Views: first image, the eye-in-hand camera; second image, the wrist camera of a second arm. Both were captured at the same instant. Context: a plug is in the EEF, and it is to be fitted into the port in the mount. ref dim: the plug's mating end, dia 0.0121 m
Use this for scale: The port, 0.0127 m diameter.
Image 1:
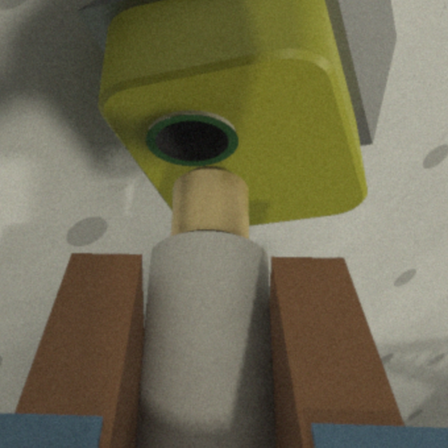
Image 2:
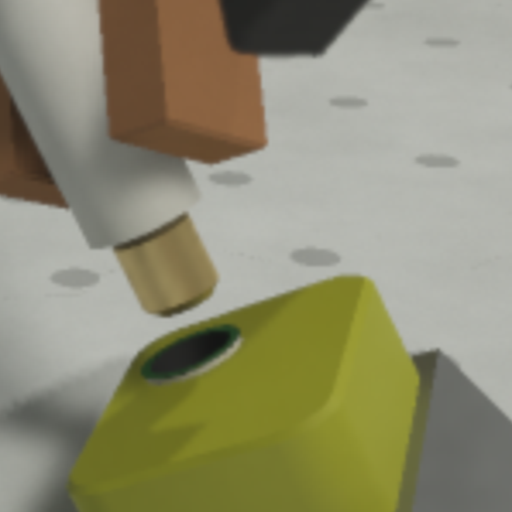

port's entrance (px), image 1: (192, 141)
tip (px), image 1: (210, 180)
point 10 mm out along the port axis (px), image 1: (191, 193)
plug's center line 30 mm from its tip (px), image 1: (206, 370)
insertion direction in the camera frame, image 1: [0.04, -0.77, 0.64]
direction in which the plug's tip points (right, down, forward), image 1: [0.07, -0.75, 0.66]
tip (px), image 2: (186, 303)
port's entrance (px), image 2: (190, 352)
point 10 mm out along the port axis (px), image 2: (161, 294)
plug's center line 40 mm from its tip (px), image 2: (65, 63)
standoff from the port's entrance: 7.7 mm
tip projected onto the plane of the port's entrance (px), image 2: (208, 347)
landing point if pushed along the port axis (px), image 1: (210, 141)
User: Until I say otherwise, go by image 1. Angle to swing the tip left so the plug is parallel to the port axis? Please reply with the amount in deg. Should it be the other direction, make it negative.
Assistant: 1
